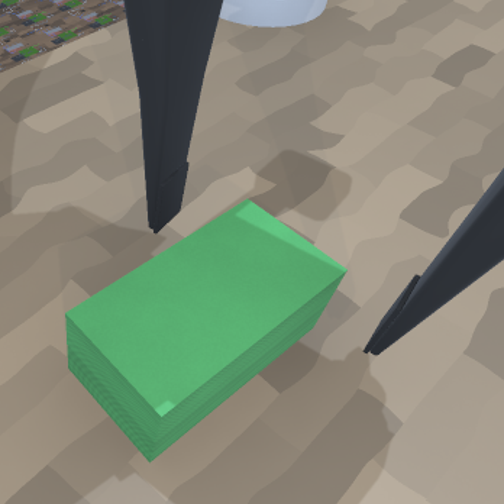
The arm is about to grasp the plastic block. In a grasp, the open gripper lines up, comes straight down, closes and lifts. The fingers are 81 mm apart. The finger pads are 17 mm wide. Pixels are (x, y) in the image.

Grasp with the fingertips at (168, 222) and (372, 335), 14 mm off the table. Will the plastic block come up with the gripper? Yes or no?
Yes
